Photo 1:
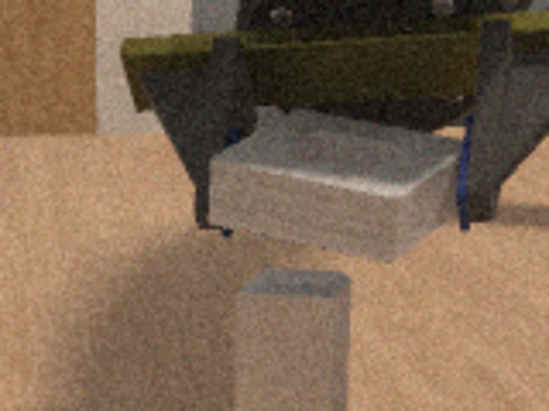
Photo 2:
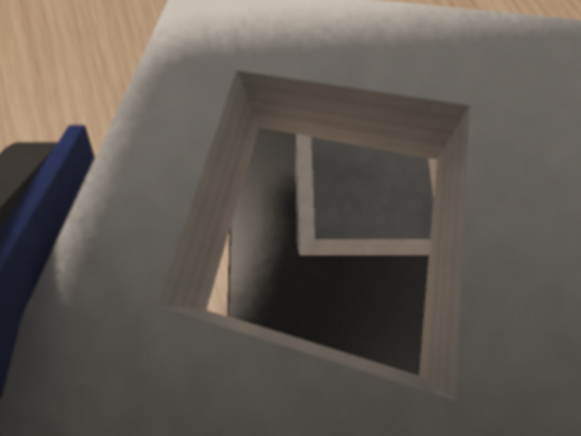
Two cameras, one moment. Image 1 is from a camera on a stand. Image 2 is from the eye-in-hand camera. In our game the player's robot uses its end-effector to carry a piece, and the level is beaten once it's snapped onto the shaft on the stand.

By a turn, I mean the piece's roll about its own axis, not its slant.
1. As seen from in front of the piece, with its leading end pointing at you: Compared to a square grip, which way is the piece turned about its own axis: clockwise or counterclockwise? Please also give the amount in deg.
15 degrees counterclockwise
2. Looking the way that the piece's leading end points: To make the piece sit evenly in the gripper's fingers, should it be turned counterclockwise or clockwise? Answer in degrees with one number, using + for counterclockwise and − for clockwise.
15
